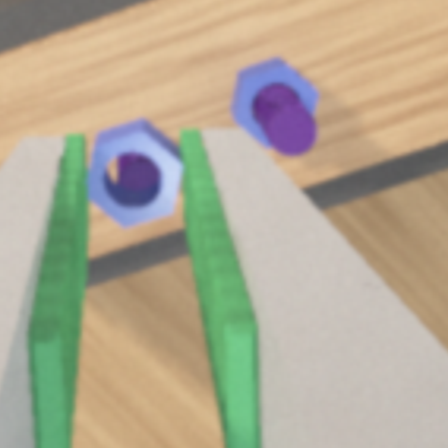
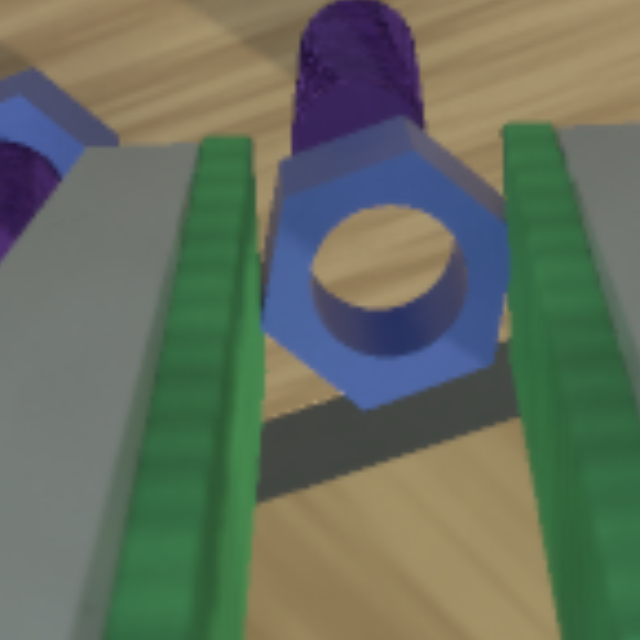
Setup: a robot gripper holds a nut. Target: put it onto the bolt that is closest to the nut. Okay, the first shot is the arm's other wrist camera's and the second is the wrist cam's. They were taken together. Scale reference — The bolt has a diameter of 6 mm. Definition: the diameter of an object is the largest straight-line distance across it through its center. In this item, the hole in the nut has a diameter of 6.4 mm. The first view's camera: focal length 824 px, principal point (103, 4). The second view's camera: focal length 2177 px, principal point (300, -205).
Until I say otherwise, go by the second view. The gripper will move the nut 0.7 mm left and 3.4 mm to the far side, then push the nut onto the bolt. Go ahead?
No. That move goes the wrong way. Swing the nut's rear end 3.7 deg left, pivoting on its leading end. Shift the nut 0.7 mm left and 3.4 mm to the near side. Then guide it straight on.
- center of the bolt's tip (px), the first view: (142, 184)
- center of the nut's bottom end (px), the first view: (135, 162)
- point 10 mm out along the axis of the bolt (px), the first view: (144, 221)
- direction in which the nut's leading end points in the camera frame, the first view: [0.08, -0.17, 0.98]
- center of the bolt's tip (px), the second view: (359, 145)
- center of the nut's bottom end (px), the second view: (379, 237)
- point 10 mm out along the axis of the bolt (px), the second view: (360, 226)
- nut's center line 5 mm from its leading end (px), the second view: (388, 280)
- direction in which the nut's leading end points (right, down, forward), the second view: [-0.04, -0.15, 0.99]
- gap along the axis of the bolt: 2.1 mm
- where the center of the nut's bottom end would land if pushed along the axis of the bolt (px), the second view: (378, 219)
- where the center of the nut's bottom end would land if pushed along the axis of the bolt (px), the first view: (134, 156)
